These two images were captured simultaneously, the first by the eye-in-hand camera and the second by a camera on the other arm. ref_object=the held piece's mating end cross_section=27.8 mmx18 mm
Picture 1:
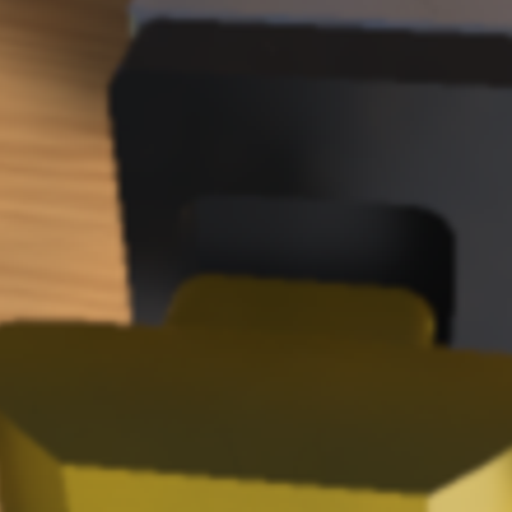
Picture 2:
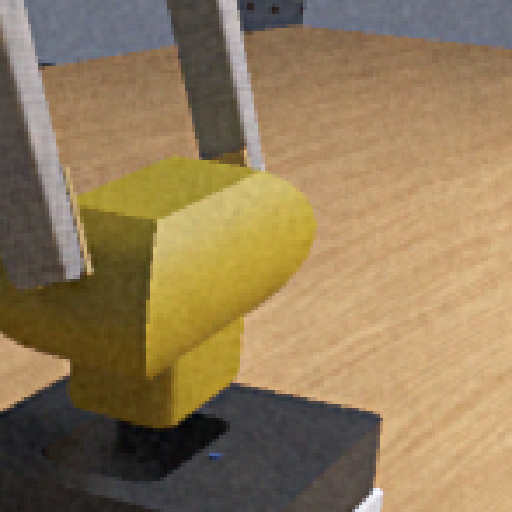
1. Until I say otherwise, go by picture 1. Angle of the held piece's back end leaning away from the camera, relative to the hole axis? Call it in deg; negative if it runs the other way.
1.6
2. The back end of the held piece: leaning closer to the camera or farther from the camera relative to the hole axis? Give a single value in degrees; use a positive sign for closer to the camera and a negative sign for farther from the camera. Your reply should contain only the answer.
-1.6
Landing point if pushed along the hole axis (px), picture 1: [317, 302]
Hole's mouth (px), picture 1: [318, 282]
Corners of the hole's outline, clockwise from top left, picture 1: [174, 191], [457, 207], [453, 367], [188, 351]
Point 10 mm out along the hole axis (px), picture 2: [141, 379]
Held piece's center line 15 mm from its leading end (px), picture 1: [281, 431]
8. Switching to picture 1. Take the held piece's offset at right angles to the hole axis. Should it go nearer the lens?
Yes
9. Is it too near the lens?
No
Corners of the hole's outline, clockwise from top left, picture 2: [29, 456], [127, 397], [240, 422], [152, 487]
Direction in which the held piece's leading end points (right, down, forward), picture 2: [-0.04, 0.88, 0.48]
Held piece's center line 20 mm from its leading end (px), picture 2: [162, 265]
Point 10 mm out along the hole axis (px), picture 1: [305, 331]
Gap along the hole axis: 8.9 mm
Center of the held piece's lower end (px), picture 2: [156, 389]
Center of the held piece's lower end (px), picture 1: [306, 346]
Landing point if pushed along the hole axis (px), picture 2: [153, 442]
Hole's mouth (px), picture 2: [138, 439]
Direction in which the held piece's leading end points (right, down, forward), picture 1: [0.12, -0.61, 0.79]
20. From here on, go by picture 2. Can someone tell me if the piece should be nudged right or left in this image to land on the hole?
It should be nudged left.
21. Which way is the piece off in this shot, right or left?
It's off to the right.
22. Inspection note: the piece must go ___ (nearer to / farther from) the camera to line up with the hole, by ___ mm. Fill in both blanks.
Farther from, 1.3 mm
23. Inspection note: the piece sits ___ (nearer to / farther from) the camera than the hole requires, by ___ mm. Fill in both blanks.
Nearer to, 1.3 mm
